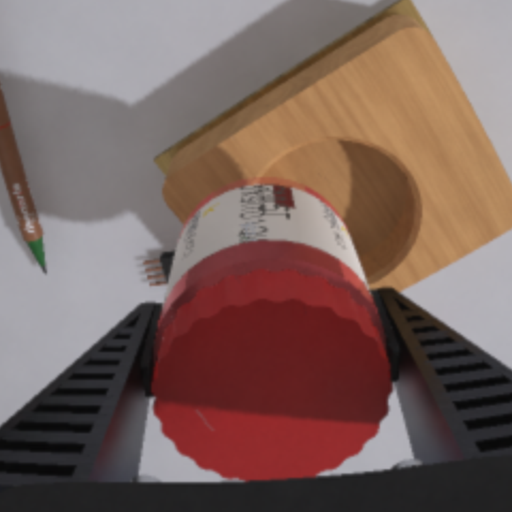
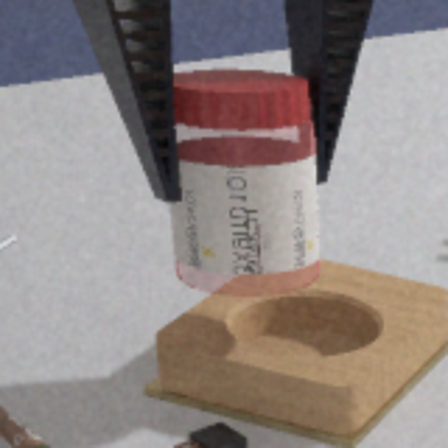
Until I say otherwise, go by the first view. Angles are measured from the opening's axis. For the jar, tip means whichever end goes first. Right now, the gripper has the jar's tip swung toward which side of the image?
Left
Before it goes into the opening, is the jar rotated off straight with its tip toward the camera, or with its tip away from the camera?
It's rotated with its tip away from the camera.
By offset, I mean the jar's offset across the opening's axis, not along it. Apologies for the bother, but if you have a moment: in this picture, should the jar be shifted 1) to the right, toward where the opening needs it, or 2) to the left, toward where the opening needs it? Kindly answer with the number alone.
1
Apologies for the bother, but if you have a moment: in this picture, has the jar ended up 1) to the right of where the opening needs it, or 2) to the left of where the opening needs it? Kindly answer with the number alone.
2
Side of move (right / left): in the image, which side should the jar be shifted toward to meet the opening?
Right
